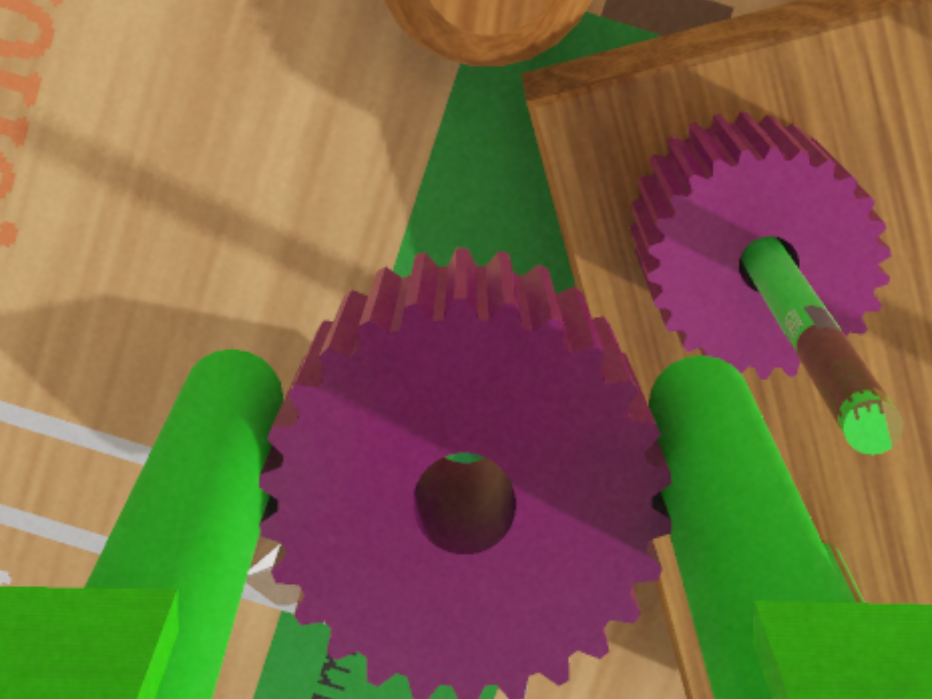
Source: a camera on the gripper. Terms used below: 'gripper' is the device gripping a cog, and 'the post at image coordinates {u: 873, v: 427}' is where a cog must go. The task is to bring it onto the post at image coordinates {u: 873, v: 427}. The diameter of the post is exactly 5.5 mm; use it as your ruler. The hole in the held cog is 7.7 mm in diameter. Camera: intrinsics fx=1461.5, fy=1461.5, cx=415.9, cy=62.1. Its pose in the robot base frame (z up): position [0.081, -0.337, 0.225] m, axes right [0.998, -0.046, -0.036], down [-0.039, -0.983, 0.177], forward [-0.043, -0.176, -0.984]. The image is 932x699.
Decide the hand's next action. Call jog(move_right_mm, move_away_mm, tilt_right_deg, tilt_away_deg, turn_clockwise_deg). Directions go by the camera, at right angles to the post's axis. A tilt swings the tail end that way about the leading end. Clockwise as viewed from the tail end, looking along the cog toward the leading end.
jog(35.1, 16.5, -2, 7, 0)

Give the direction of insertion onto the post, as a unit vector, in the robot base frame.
[0.00, 0.00, -1.00]

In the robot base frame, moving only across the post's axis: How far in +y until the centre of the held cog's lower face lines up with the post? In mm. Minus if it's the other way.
-6.0

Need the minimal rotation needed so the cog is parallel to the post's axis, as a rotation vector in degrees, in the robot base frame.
[7, 0, 0]

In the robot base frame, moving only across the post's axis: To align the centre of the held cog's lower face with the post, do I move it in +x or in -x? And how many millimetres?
+x, 38.4 mm
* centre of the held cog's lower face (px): [465, 420]
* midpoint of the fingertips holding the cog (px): [465, 418]
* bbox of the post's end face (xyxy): [843, 399, 902, 454]
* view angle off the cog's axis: 16.5 degrees
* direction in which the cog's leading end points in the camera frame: [0.04, -0.05, 1.00]
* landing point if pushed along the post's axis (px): [465, 378]
